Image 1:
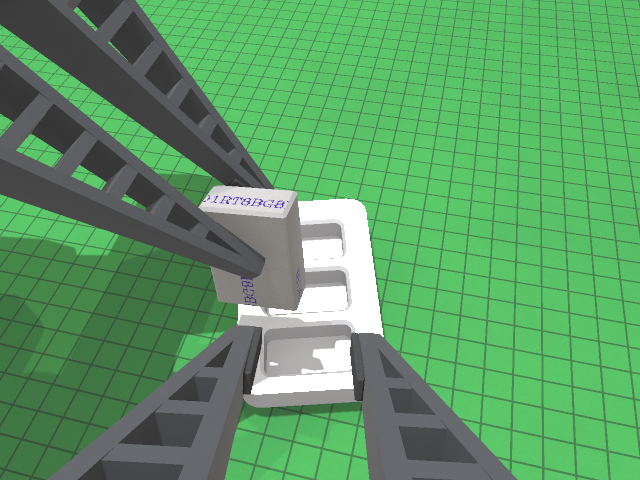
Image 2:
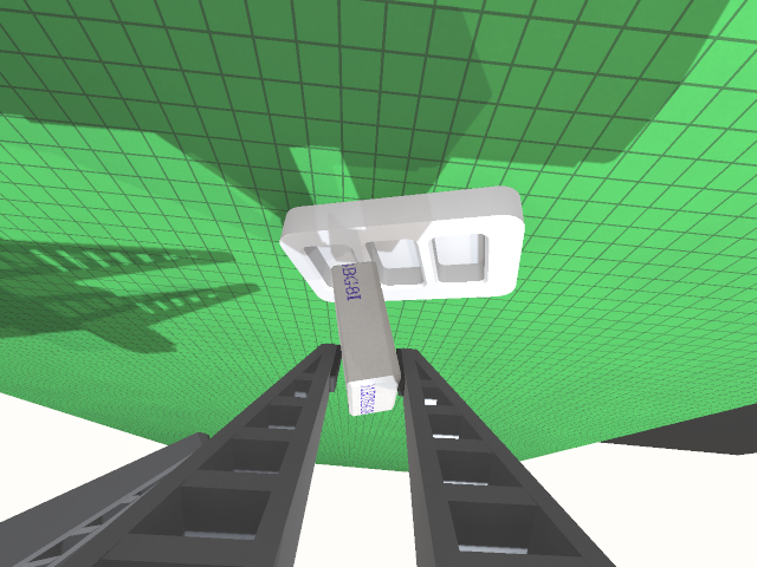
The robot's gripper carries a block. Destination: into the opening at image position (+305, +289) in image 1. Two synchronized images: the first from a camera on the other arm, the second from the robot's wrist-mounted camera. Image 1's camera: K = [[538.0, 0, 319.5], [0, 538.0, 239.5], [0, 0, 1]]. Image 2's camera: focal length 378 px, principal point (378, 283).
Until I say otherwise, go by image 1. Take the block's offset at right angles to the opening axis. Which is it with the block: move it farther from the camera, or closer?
Move it farther from the camera, 8.2 mm.

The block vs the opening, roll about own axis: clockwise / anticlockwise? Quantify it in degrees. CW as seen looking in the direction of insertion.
15 degrees clockwise

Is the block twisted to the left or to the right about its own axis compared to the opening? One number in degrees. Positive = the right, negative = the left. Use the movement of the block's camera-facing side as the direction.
-15

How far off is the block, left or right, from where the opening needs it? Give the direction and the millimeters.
13.6 mm left

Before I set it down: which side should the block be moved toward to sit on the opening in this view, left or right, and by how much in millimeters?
Right, 13.6 millimeters

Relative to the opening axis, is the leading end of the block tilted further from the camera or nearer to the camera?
Nearer

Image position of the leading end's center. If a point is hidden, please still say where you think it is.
(263, 294)

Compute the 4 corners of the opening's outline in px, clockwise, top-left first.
(264, 272), (345, 267), (349, 307), (264, 313)

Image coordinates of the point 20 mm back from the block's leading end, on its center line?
(254, 241)

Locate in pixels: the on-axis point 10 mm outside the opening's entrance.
(304, 273)

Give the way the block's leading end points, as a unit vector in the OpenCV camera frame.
[0.06, 0.79, 0.60]

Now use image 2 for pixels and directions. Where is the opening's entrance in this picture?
(396, 267)

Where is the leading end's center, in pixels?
(354, 286)

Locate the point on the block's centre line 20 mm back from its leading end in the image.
(364, 347)

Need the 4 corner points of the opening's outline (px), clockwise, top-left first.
(363, 244), (413, 240), (424, 286), (382, 288)

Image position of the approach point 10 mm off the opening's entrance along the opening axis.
(394, 292)

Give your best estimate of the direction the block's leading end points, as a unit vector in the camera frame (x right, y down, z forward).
[-0.18, -0.81, 0.56]

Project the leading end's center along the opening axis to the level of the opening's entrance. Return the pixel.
(358, 247)

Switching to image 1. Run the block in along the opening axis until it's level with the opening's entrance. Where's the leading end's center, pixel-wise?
(268, 317)
